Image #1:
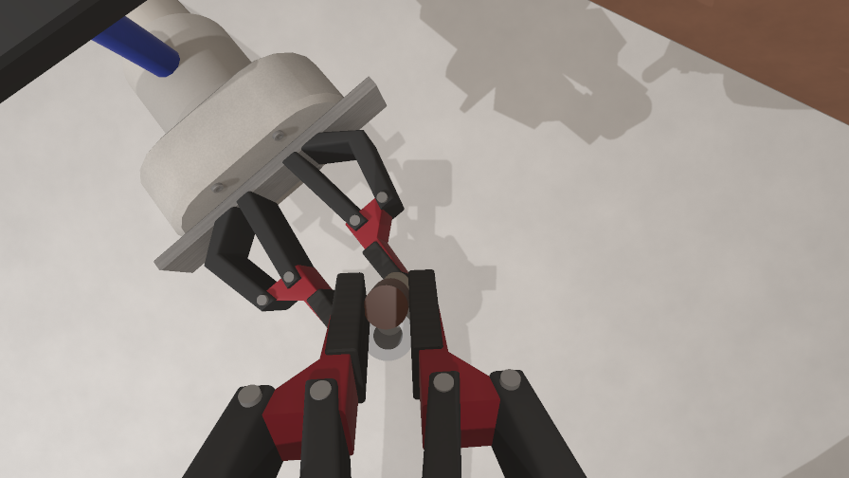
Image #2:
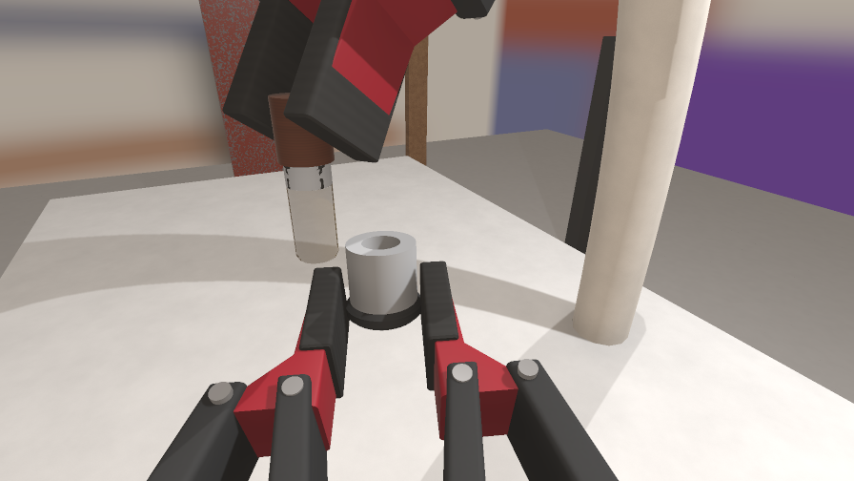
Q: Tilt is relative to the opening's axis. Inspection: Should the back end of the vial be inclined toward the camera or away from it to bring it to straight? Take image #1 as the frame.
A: The back end should be inclined 3° away from the camera.
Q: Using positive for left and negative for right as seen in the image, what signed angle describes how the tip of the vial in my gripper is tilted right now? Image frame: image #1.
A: -4°
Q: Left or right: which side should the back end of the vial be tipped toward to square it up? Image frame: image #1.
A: Right
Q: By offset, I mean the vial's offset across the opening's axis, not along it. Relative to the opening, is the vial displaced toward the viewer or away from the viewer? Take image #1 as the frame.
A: Toward the viewer
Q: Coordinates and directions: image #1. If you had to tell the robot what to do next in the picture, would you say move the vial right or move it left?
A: I'd say move it left.
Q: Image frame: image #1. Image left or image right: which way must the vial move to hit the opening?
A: Image left
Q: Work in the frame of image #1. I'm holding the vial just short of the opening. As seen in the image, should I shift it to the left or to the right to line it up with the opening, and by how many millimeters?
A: To the left, 1.4 mm
